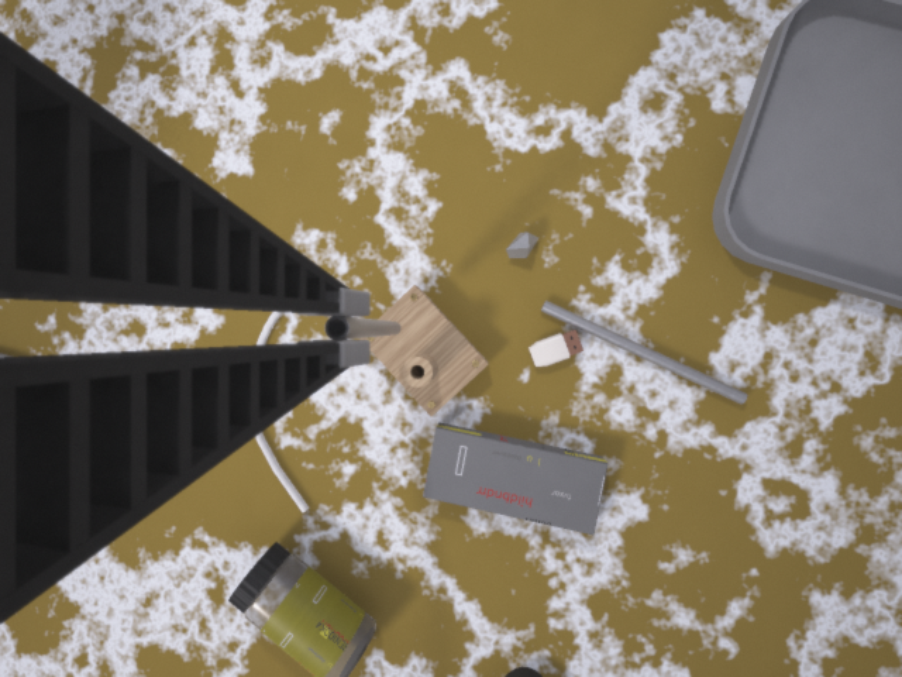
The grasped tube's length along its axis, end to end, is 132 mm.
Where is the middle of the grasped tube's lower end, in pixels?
(394, 328)

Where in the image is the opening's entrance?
(417, 372)

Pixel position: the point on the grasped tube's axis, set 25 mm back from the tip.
(388, 328)

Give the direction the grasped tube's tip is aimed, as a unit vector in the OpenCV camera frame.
[0.03, 0.00, 1.00]

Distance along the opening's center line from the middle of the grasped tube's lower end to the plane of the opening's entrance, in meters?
Unclear when looking along the axis: roughly 0.0000 to 0.0260 m. A side view would settle it.

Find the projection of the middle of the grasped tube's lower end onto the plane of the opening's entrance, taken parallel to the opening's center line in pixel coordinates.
(395, 328)

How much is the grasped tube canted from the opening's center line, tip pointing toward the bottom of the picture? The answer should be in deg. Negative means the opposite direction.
0.1

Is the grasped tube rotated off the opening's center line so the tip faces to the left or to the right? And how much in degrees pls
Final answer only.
3.6° left

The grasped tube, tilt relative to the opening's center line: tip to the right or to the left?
Left

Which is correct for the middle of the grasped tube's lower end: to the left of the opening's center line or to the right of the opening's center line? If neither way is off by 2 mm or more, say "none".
Left

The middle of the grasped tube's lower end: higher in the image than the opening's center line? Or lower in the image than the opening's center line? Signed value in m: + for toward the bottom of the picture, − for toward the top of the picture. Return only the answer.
-0.0244
